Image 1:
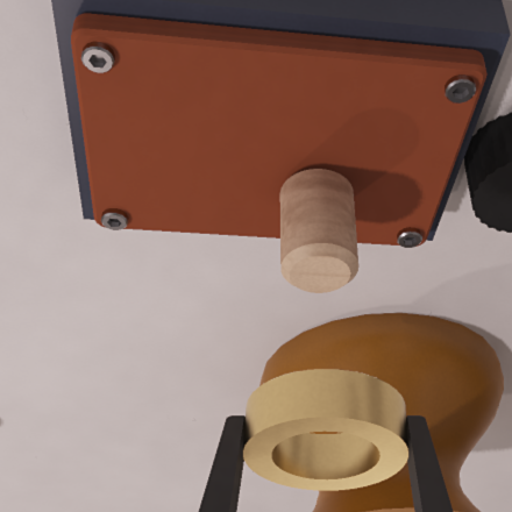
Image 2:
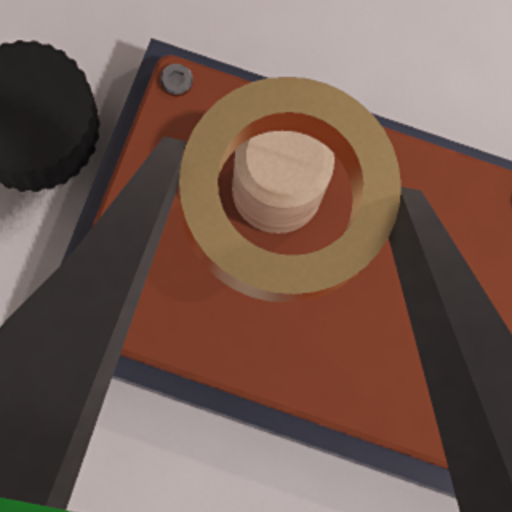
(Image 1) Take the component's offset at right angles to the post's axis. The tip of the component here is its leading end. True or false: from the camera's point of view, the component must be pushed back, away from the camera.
True
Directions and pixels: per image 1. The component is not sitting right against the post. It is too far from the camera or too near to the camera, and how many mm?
Too near to the camera, by 18.6 mm.
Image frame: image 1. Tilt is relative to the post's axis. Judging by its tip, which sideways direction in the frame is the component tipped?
Right
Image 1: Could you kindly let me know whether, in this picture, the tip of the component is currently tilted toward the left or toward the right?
The tip is tilted toward the right.
